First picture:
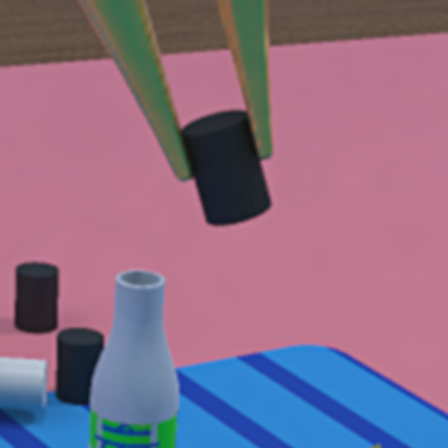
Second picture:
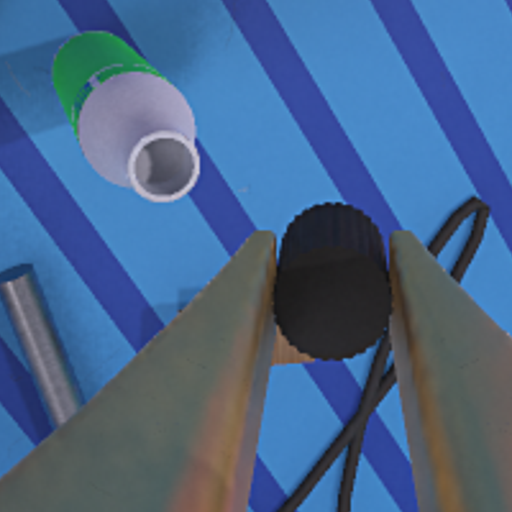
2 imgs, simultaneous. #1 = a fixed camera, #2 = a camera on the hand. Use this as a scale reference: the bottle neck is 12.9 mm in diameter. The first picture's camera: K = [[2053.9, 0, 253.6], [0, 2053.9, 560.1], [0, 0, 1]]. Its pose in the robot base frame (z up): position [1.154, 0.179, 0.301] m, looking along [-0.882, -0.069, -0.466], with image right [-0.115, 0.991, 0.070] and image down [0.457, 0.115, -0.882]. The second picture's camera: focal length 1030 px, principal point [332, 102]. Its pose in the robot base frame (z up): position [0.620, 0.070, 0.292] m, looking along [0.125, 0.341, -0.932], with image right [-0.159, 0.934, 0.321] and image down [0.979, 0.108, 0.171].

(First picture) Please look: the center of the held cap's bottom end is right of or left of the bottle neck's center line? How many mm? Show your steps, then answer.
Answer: Leading end at [239, 212], bottle neck at [140, 278]
Gap along the axis ≈ 22.5 mm
Pushed straight on, it lands at [233, 298]
Its miss has a component of 93.6 px right
Scale that way ≈ 3.92 px/mm
Offset = 93.6 / 3.92 = 23.9 mm
Answer: 23.9 mm right
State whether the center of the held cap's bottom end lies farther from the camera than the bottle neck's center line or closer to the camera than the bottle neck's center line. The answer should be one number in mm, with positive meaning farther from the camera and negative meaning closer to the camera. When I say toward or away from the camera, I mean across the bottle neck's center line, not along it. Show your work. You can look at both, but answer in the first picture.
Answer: The first picture: leading end at [239, 212], bottle neck at [140, 278]
The second picture: leading end at [332, 252], bottle neck at [164, 167]
Let g be the gap along the axis, d the offset away from the first picture's camera, and s the offset to the right in the first picture
s ≈ 23.9 mm
In the first picture it looks 17.6 mm out along the axis: 0.94 g + 0.35 d - 0.01 s = 17.6
In the second picture it looks 27.4 mm out along the axis: 0.28 g - 0.78 d + 0.56 s = 27.4
Solving: g = 22.6 mm, d = -9.8 mm
Answer: -9.8
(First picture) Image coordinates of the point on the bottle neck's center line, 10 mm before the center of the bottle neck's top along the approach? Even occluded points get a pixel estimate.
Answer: [142, 241]
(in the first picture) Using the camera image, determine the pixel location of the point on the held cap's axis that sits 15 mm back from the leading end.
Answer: [223, 155]
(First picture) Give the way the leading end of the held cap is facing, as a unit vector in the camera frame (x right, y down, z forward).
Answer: [0.25, 0.85, 0.45]
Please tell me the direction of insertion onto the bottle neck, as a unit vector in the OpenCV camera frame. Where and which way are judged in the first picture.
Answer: [-0.07, 0.88, 0.47]
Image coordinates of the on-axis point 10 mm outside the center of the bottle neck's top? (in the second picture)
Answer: [174, 181]
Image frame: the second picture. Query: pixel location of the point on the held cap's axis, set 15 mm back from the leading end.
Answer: [332, 283]
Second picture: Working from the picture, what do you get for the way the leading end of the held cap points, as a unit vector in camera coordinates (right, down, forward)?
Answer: [0.00, -0.16, 0.99]
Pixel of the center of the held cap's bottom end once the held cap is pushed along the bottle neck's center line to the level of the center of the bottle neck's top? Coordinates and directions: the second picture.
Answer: [293, 214]
